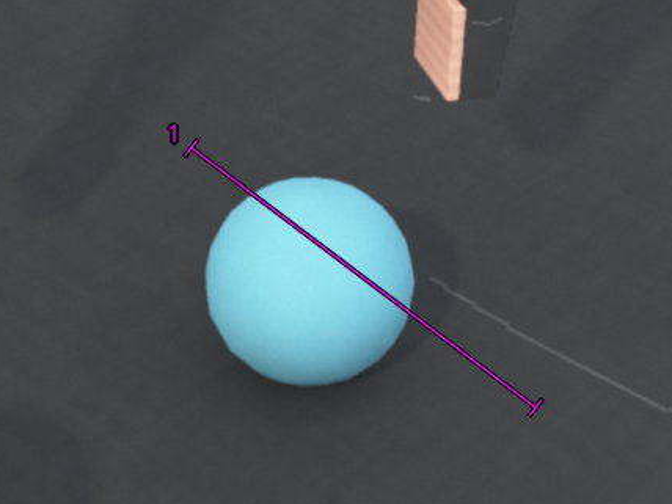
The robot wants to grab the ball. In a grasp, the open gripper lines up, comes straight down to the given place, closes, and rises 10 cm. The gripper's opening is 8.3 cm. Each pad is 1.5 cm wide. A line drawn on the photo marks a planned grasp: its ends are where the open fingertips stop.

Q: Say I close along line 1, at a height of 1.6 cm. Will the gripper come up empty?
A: No.
